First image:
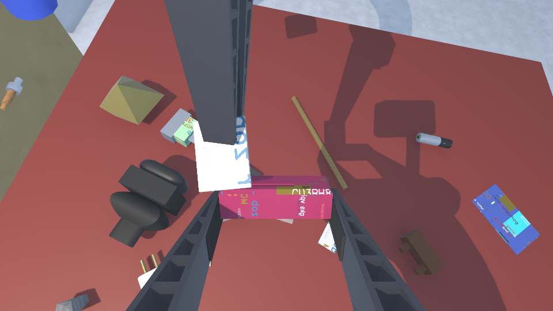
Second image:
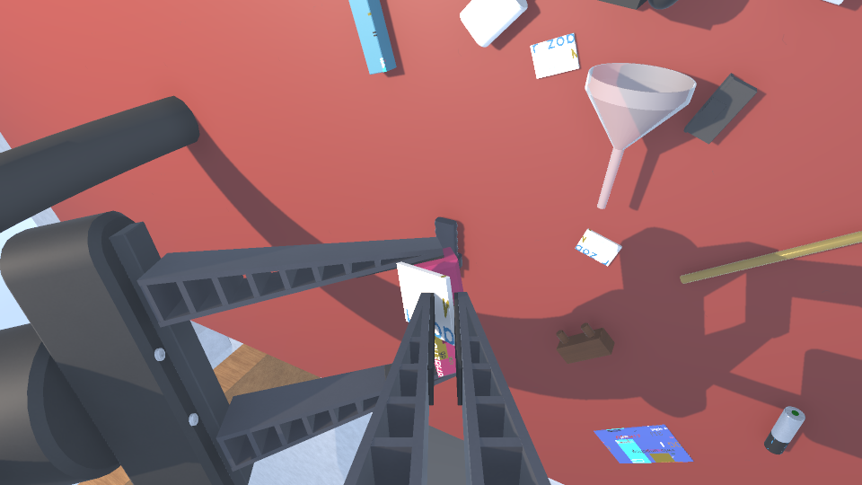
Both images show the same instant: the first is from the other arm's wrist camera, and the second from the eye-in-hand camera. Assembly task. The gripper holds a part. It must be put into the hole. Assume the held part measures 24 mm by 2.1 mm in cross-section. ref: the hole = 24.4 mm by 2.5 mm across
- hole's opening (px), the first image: [269, 185]
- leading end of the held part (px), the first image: [225, 189]
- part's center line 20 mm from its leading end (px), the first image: [221, 145]
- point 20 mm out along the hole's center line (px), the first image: [269, 147]
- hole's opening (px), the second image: [440, 319]
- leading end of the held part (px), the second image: [403, 291]
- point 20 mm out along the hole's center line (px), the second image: [451, 346]
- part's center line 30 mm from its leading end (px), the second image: [448, 310]
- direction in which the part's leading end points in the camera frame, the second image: [-0.56, -0.13, 0.82]
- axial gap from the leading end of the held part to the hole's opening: 4.7 mm
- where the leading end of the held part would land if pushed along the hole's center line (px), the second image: [401, 286]
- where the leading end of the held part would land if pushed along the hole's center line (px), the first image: [226, 198]
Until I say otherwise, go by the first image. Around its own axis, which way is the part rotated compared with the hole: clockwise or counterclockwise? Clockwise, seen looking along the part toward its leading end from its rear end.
clockwise
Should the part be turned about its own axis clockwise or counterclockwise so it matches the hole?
counterclockwise
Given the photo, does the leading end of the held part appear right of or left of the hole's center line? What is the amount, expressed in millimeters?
left, 20.8 mm
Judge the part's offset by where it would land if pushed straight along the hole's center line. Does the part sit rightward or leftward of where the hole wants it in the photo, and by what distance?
Leftward, 20.8 mm
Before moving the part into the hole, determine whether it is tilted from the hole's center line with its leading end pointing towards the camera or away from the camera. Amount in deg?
towards, 26°
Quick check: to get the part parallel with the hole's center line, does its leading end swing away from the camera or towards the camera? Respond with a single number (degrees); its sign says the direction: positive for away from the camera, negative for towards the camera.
26
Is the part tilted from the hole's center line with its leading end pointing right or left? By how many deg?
right, 3°
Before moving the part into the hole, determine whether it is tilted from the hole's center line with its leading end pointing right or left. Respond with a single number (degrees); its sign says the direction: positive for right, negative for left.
3
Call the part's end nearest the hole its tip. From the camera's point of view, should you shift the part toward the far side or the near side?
The far side
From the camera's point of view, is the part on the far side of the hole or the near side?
The near side
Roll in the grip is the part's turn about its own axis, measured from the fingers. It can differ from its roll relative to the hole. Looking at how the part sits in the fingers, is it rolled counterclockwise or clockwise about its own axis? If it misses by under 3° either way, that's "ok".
counterclockwise
